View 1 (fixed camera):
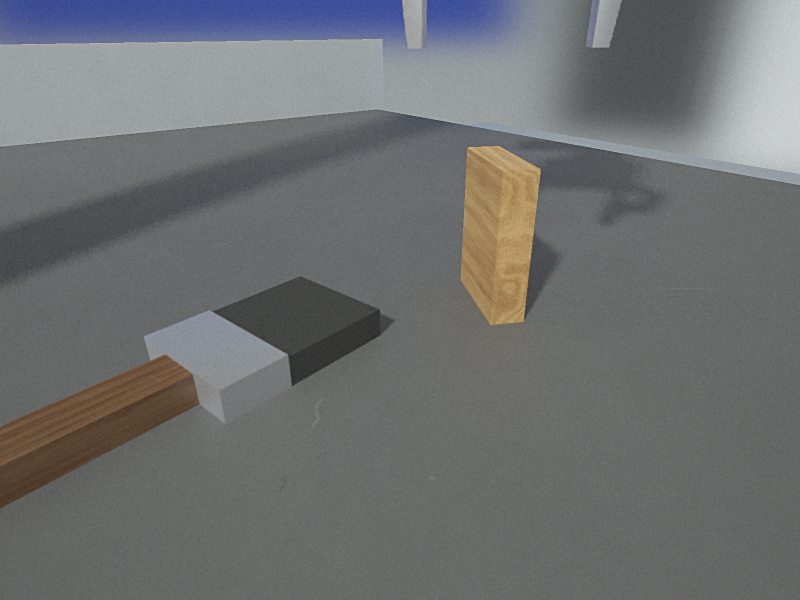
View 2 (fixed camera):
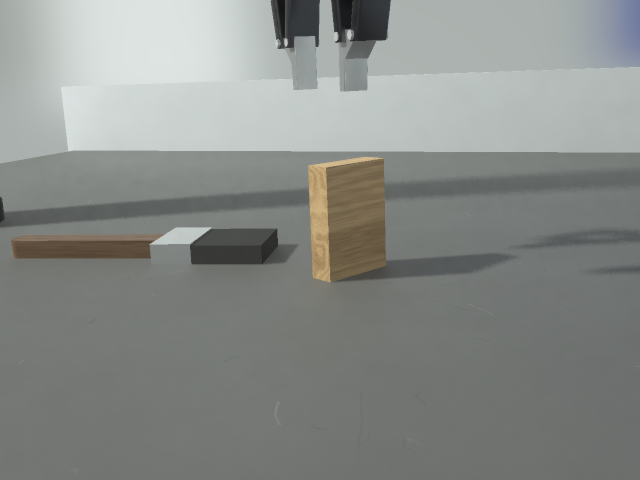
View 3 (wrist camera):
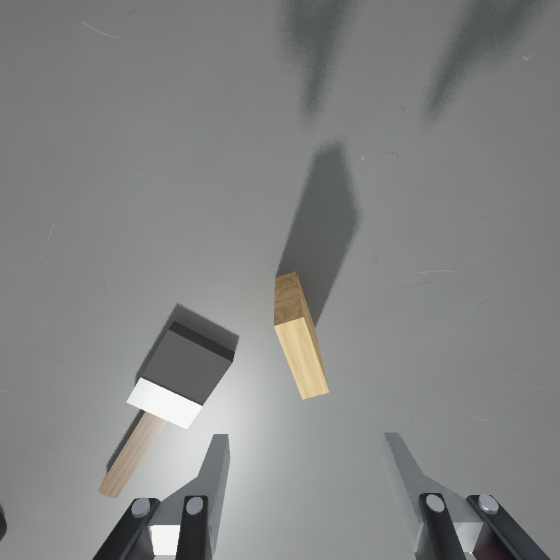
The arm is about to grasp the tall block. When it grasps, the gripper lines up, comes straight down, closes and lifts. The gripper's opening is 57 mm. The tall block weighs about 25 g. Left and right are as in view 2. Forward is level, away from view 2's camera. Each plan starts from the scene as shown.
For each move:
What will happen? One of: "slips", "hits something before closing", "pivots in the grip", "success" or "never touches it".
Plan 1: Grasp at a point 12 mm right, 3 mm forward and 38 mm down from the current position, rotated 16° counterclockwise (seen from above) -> never touches it
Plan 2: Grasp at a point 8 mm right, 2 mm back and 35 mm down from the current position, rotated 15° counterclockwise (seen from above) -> never touches it
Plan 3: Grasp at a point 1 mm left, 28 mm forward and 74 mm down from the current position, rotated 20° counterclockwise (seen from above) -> hits something before closing
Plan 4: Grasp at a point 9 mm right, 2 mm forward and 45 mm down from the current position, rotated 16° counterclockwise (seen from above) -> success
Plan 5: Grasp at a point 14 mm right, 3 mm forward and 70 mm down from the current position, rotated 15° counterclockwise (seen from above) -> success
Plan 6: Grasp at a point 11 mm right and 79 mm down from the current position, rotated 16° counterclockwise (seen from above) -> success
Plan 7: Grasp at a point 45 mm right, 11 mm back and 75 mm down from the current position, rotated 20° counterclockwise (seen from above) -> hits something before closing
